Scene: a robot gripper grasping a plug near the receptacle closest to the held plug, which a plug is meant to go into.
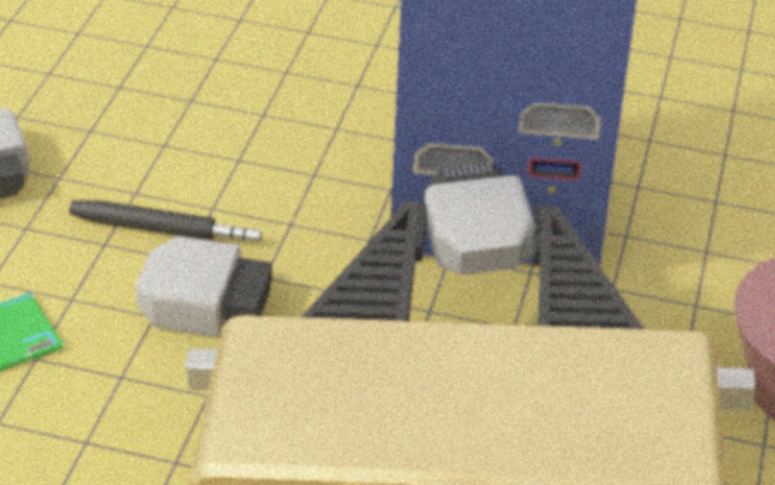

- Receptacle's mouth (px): x=453, y=160
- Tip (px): x=466, y=175
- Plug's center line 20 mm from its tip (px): x=480, y=226
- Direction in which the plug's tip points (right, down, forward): [-0.18, -0.61, 0.77]
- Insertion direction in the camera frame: [0.05, -0.60, 0.80]
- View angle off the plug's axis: 41.4 degrees
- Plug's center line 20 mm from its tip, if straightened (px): x=462, y=225
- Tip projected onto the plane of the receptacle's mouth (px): x=468, y=151
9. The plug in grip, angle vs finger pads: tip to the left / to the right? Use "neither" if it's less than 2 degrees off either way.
Left
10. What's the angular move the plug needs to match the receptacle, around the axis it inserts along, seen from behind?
3.6 degrees clockwise
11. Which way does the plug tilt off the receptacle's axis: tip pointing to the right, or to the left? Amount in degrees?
13.3 degrees left
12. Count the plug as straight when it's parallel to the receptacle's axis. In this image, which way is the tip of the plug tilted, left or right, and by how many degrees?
Left, 13.3 degrees
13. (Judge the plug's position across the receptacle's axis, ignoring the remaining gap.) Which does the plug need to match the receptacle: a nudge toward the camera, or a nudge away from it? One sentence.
It needs a nudge away from the camera.
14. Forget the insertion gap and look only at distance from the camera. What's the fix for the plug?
Move it away from the camera.
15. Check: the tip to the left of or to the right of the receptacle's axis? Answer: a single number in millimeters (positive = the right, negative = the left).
3.7
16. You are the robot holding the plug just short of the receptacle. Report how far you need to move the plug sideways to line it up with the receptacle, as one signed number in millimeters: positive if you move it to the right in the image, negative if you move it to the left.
-3.7 mm
